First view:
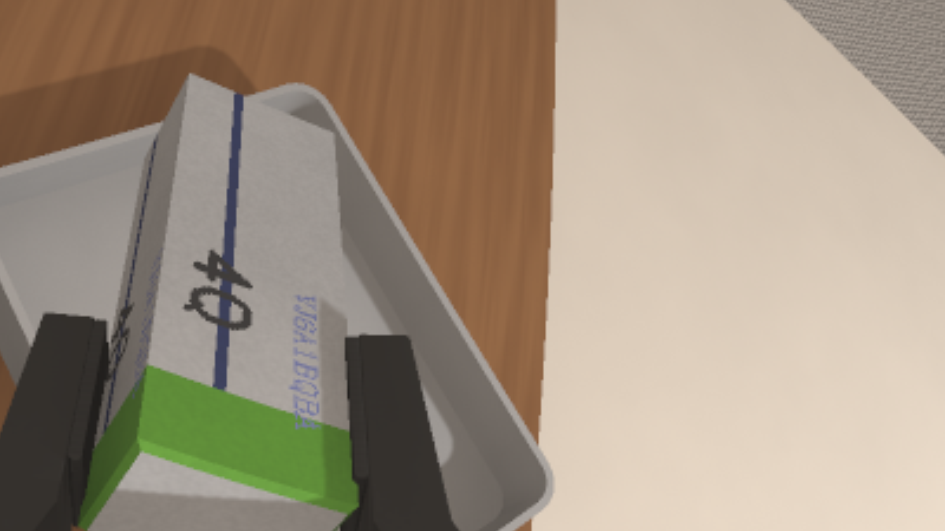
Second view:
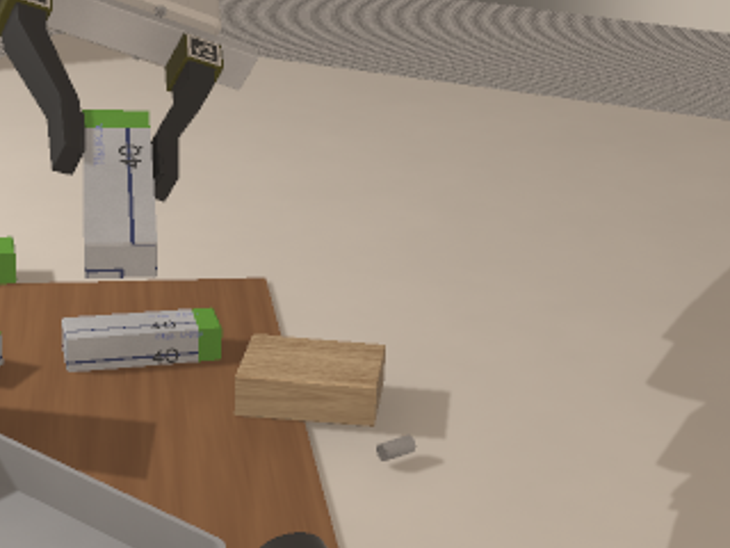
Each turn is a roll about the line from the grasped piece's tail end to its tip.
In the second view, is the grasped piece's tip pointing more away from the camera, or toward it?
Toward

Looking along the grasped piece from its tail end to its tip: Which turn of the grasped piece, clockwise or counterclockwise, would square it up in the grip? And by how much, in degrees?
Counterclockwise, 22°

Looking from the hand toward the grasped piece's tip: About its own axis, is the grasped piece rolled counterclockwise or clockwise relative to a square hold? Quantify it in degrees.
Clockwise, 22°
